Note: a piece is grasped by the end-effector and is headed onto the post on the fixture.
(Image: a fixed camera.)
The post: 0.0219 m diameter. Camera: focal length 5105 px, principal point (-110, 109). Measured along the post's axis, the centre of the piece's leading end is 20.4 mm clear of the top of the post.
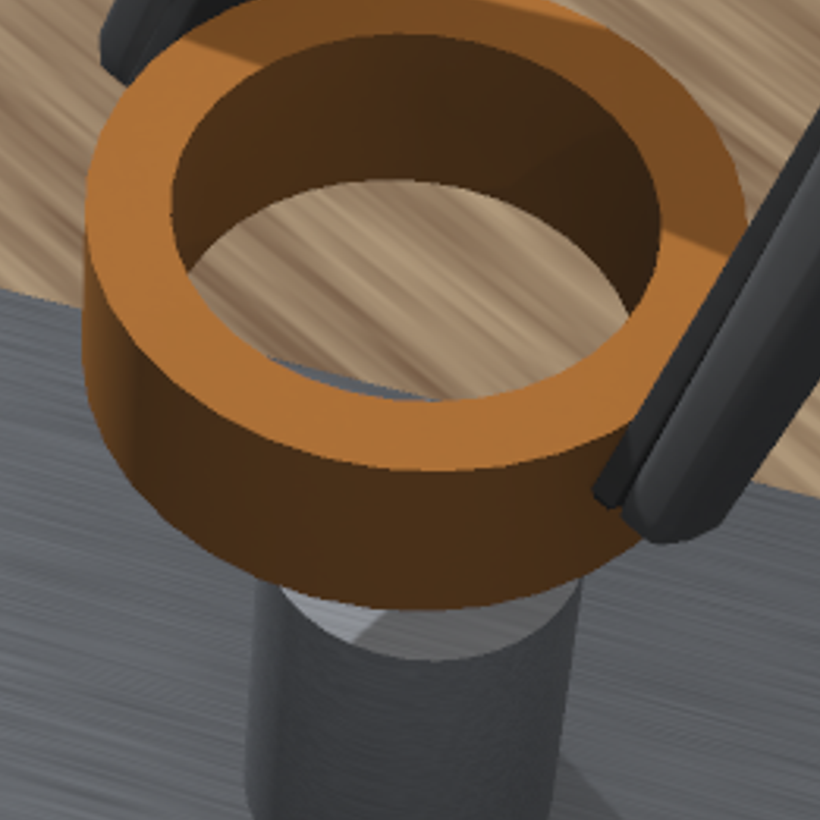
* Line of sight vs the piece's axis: 40°
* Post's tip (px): (423, 527)
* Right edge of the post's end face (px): (587, 545)

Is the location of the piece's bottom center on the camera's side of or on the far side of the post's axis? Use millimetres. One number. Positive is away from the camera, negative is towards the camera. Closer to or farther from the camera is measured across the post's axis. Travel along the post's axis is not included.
-2

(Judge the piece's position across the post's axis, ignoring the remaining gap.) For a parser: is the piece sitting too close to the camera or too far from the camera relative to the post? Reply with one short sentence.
It is too close to the camera.
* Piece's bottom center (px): (401, 357)

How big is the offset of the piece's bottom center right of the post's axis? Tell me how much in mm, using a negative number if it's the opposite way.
-2

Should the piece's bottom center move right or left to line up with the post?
Right
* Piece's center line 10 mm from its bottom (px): (411, 254)
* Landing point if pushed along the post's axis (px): (383, 552)
